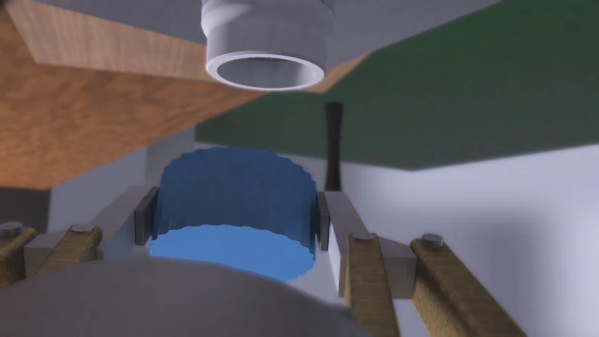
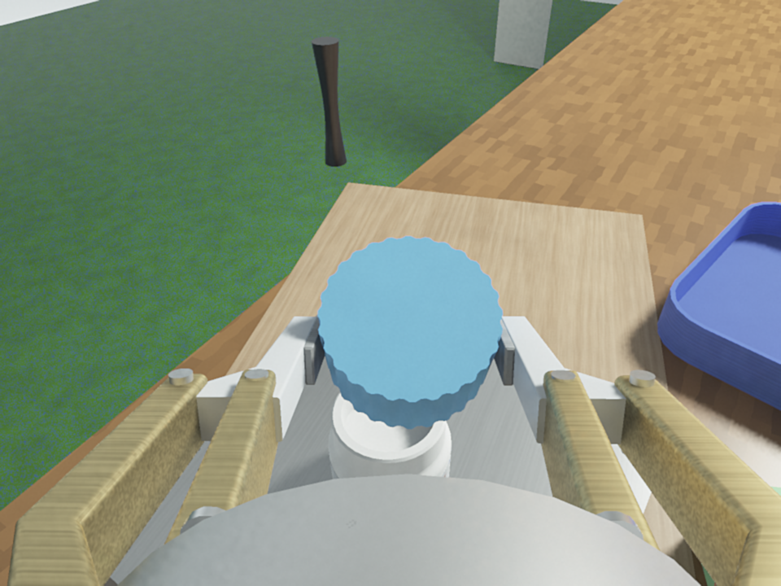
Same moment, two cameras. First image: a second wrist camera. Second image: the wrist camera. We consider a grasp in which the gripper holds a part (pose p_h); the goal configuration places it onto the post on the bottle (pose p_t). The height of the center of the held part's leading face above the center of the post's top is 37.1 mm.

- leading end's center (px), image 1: (239, 187)
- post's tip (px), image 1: (266, 74)
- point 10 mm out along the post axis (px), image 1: (265, 104)
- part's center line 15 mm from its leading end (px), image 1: (235, 234)
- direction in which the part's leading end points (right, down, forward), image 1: [0.04, -0.86, 0.51]
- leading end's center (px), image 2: (407, 348)
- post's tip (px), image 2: (388, 411)
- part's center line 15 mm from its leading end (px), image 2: (409, 325)
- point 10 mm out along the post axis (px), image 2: (387, 391)
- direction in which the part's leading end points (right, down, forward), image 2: [0.00, 0.48, 0.88]
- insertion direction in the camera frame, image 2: [0.02, 0.77, 0.64]
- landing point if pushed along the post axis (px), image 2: (408, 431)
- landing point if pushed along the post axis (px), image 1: (245, 65)
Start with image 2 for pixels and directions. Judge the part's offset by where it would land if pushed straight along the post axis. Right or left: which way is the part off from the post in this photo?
It's off to the right.
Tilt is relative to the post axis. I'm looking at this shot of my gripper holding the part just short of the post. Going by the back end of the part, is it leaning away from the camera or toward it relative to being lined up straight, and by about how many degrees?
Toward the camera, 21°
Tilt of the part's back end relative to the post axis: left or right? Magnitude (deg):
1° right
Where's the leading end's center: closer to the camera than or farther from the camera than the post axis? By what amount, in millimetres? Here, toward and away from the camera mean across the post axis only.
8.0 mm closer
